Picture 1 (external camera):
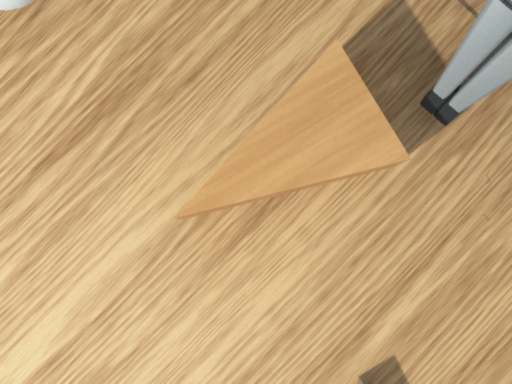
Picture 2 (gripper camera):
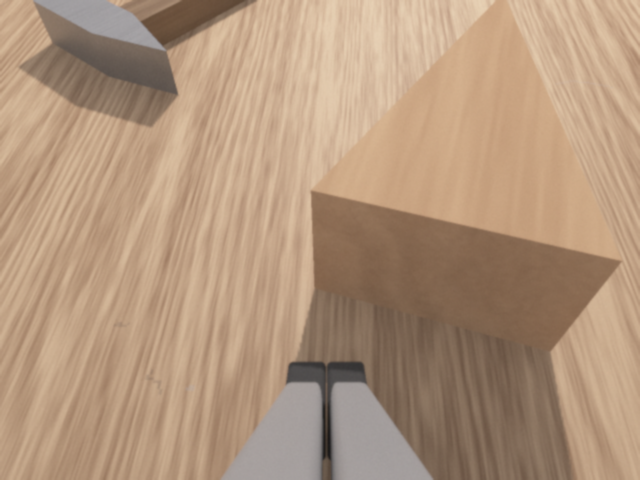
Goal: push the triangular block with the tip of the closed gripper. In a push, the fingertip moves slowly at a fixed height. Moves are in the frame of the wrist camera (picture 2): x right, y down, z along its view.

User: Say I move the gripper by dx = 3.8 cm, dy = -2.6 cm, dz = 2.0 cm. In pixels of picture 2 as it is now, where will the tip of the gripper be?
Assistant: [459, 276]

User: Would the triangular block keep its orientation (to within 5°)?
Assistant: No.

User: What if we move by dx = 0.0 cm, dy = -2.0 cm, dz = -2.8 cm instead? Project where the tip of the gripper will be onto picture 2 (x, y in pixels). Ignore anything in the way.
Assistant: [328, 326]

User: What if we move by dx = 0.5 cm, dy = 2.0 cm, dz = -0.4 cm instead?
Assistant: [345, 477]

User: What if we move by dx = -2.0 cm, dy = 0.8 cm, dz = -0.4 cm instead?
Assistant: [240, 426]

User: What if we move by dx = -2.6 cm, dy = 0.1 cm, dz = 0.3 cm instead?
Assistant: [222, 387]

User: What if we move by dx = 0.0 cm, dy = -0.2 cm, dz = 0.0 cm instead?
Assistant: [326, 380]

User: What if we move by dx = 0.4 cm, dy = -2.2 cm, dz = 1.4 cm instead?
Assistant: [340, 290]

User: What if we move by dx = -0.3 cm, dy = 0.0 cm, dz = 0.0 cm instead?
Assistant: [313, 388]
